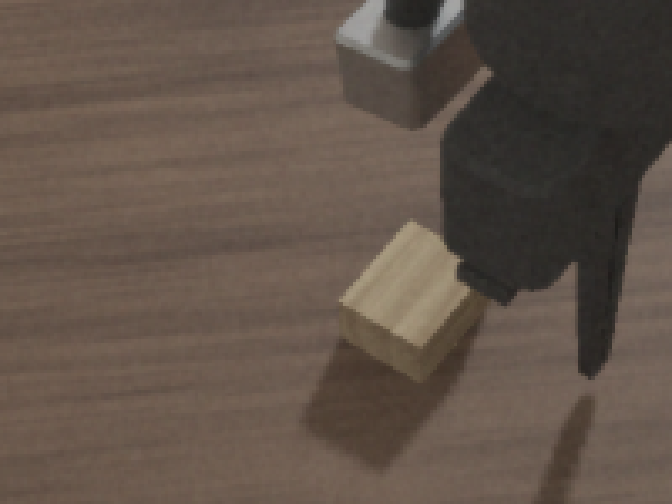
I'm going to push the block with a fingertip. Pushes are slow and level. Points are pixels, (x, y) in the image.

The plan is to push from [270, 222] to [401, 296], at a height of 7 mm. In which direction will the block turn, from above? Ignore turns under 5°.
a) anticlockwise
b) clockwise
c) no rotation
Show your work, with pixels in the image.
In the image, it goes mostly right.
The center of mass is at [415, 301].
The push's line passes through the center of mass.
Pushing right, through the center of mass, slides it with almost no turn.
Answer: c
